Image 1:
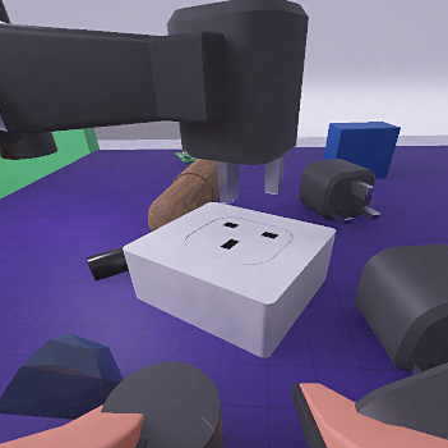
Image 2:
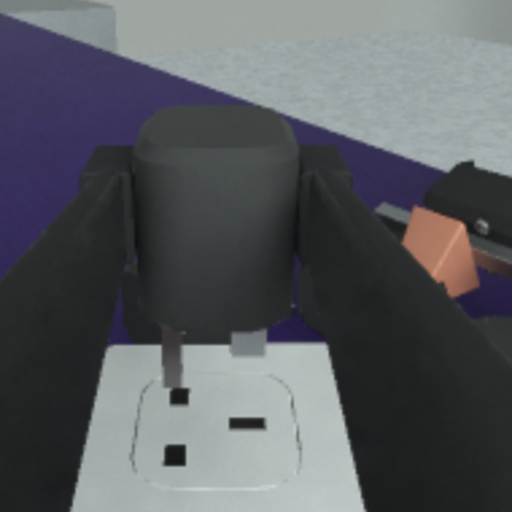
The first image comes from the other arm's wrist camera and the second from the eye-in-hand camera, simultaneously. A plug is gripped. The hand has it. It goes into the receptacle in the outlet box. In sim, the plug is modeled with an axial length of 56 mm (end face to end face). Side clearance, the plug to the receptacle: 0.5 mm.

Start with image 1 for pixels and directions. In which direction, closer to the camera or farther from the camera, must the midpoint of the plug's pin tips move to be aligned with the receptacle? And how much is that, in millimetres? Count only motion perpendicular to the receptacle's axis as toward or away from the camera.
farther, 0.2 mm
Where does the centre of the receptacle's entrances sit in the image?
(239, 237)
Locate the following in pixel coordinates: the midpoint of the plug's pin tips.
(239, 195)
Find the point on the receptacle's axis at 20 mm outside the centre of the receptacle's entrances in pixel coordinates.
(238, 193)
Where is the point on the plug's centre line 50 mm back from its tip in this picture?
(237, 33)
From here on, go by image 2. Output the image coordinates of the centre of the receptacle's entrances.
(216, 423)
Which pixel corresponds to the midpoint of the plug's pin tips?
(216, 353)
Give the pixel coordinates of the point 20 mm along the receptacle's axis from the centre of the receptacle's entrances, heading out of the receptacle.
(216, 352)
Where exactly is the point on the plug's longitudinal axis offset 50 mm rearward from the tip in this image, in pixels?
(216, 149)
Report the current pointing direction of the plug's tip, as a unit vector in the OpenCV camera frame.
[0.00, 0.94, 0.34]
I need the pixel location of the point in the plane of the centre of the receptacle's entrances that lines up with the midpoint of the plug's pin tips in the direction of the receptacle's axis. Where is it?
(216, 422)
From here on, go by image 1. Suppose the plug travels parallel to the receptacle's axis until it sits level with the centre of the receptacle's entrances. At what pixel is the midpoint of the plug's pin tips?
(239, 237)
